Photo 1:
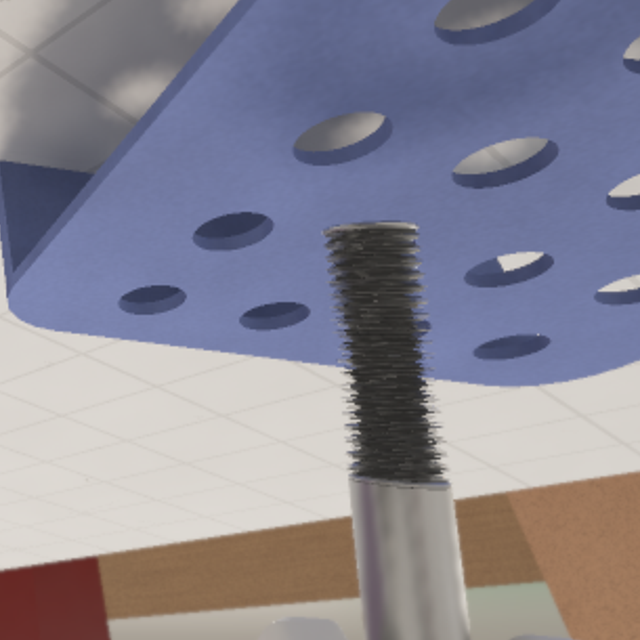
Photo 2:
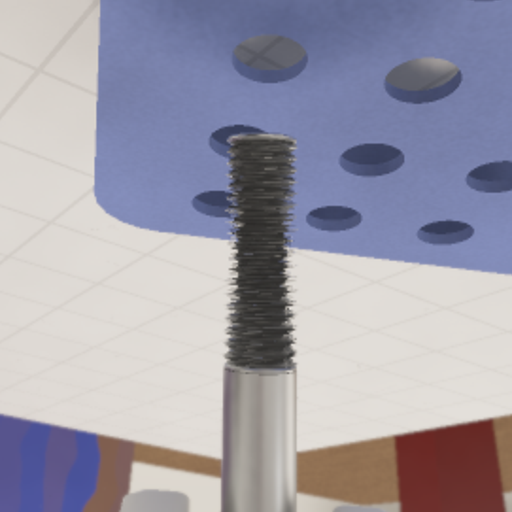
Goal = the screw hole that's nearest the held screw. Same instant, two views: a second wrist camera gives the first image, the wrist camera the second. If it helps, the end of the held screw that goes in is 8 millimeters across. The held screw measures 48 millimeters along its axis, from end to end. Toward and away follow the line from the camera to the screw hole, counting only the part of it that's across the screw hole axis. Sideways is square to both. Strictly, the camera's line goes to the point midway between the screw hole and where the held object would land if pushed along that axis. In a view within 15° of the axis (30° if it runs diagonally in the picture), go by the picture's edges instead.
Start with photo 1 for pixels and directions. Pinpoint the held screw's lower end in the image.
(369, 226)
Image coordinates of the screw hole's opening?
(341, 140)
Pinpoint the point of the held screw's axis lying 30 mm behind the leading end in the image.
(405, 543)
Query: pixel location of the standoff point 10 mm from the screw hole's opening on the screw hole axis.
(375, 217)
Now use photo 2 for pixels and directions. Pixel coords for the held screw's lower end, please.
(262, 137)
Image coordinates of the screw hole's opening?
(269, 60)
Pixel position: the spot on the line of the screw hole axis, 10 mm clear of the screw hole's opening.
(267, 129)
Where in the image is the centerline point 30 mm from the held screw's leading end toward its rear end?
(259, 423)
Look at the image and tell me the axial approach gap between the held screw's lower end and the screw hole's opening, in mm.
11 mm
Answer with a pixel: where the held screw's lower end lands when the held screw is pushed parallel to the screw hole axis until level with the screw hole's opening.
(264, 62)
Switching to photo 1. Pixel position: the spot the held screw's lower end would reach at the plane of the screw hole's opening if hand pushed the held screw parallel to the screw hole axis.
(333, 142)
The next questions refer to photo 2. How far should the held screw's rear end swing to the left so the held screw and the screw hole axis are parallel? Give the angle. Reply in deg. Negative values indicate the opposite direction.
1
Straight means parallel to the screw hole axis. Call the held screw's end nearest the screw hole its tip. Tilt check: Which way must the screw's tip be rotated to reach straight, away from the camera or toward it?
The tip must be rotated 24° away from the camera.
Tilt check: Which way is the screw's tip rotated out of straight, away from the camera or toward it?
The tip is rotated 24° toward the camera.
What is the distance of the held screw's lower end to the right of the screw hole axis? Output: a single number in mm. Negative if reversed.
-1
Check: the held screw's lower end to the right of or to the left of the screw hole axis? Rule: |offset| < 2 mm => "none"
none
